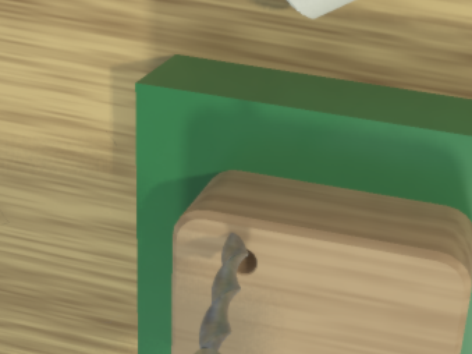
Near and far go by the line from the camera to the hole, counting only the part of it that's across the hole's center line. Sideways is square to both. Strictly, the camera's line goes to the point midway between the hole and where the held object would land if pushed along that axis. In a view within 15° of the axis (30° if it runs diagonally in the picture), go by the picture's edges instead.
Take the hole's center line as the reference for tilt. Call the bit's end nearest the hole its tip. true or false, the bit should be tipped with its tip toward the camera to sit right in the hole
true

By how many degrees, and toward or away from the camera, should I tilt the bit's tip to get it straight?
8 degrees, toward the camera.

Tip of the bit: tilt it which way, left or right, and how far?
9° to the right

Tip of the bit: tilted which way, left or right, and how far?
9° to the left

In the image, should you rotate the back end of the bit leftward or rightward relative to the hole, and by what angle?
Leftward, 9°

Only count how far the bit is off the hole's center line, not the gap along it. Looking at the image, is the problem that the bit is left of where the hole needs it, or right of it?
It's left of it.

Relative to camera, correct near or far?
Far
